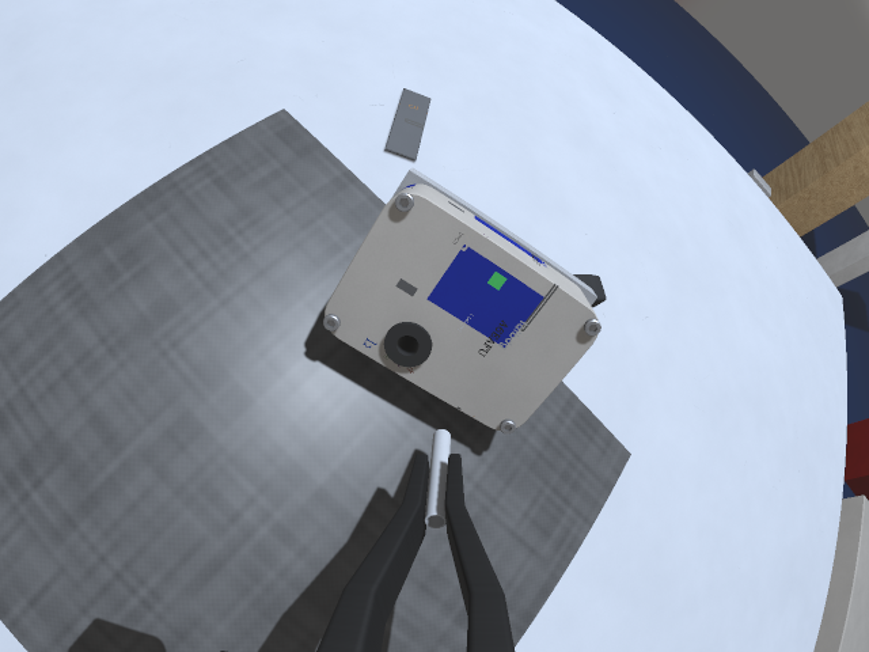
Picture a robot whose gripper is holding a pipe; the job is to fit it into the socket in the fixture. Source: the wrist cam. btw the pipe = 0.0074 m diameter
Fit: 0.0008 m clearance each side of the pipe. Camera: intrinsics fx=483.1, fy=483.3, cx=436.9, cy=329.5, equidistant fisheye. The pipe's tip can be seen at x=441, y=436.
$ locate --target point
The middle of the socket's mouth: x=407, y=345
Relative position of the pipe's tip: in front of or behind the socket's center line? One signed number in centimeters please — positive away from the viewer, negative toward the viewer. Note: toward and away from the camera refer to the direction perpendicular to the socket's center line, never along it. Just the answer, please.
+3.48
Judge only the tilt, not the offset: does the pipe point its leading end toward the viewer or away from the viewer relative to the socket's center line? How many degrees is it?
0°
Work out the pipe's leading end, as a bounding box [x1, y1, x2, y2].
[433, 429, 450, 443]
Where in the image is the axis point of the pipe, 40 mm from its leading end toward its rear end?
x=436, y=503
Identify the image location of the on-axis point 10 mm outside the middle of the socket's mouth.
x=404, y=357
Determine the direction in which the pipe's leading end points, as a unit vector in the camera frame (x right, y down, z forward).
[0.05, -0.40, 0.91]
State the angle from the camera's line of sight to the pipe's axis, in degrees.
36°
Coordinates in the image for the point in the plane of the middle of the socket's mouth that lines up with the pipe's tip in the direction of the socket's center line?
x=443, y=425
